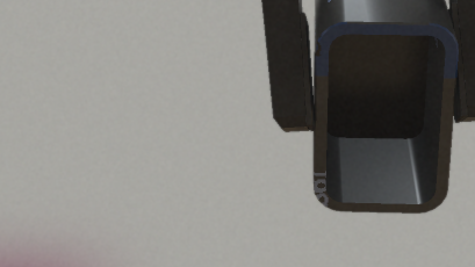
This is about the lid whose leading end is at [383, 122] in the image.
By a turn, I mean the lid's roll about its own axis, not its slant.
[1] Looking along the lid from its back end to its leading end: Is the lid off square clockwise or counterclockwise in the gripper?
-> counterclockwise

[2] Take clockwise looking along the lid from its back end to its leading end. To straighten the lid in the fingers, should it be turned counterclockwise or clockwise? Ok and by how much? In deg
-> 5° clockwise

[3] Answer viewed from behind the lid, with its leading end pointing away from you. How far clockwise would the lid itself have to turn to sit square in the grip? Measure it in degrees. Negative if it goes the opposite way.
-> 5
